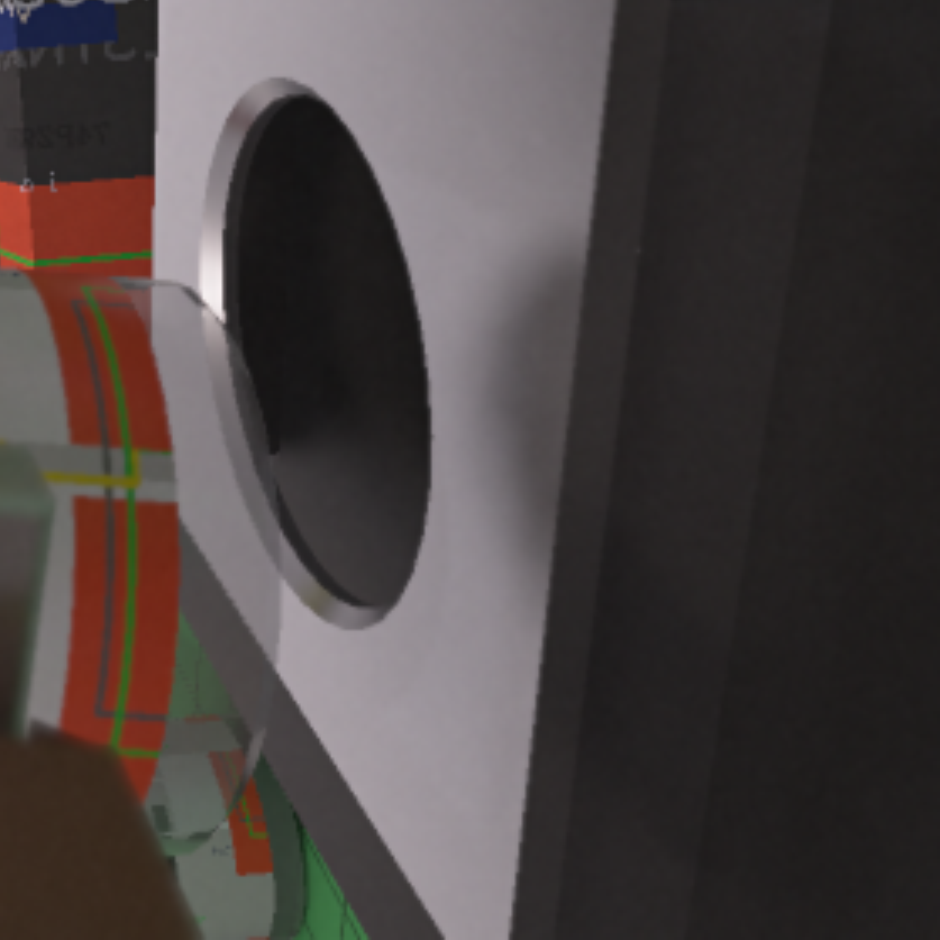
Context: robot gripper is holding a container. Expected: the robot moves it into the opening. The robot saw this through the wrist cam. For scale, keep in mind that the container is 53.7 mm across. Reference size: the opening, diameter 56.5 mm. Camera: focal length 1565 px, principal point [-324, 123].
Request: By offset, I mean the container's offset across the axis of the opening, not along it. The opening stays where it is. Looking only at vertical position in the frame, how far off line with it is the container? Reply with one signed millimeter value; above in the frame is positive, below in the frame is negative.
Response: -20 mm

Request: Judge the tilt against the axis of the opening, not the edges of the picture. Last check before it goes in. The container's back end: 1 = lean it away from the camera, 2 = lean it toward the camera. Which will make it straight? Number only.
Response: 1

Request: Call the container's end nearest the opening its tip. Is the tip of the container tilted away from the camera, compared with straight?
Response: Yes

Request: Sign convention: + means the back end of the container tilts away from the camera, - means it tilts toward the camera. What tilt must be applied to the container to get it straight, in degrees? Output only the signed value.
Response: +2.3

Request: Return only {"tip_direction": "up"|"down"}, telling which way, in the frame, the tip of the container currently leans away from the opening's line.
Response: {"tip_direction": "down"}

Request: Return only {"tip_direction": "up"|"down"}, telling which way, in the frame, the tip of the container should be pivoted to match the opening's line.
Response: {"tip_direction": "up"}

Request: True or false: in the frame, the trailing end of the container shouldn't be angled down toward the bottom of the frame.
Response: False

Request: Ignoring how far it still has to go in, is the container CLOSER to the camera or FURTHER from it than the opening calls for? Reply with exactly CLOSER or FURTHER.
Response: CLOSER
